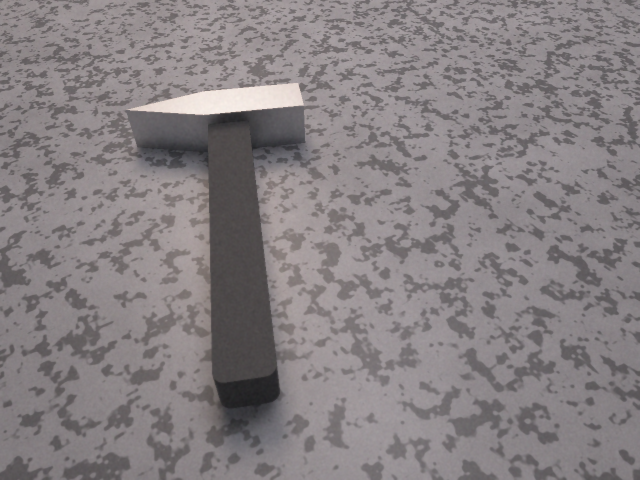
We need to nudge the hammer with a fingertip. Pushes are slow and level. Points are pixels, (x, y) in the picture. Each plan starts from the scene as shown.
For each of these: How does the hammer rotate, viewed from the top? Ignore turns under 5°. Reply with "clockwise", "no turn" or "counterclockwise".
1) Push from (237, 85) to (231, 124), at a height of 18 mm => no turn
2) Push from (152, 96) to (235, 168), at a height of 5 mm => counterclockwise
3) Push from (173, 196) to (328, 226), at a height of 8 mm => counterclockwise
